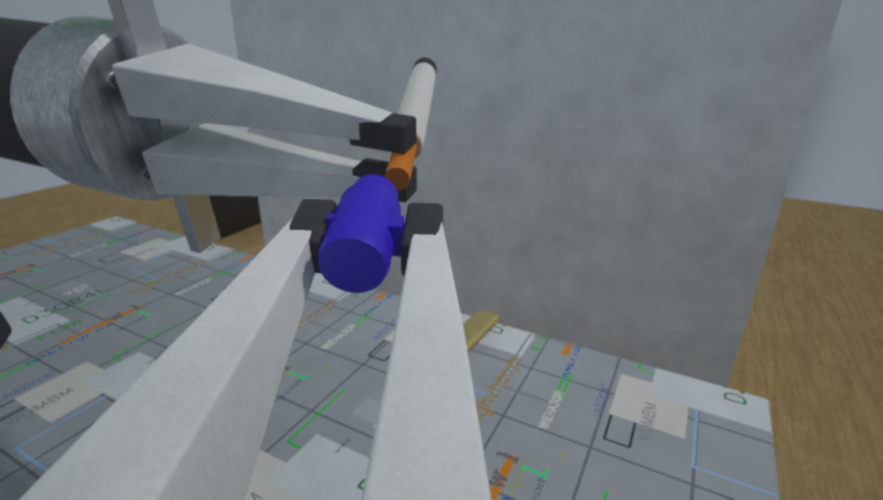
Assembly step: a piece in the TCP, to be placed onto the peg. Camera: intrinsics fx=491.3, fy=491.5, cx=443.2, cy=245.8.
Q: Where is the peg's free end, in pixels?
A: (397, 179)
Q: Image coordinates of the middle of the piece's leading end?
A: (374, 195)
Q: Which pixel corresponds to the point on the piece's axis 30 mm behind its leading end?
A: (355, 258)
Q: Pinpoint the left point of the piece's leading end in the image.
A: (351, 188)
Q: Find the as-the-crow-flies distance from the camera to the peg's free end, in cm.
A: 14.5 cm
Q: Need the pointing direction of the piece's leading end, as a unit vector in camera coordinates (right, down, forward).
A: [0.03, -0.57, 0.82]
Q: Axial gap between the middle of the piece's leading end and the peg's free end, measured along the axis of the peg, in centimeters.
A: 0.82 cm
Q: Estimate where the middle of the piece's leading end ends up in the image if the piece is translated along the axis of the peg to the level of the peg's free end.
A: (378, 182)
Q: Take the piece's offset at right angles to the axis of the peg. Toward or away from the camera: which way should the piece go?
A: Toward the camera
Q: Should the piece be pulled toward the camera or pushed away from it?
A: pulled
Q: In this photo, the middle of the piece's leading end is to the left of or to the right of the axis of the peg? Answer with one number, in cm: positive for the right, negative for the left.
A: -0.48
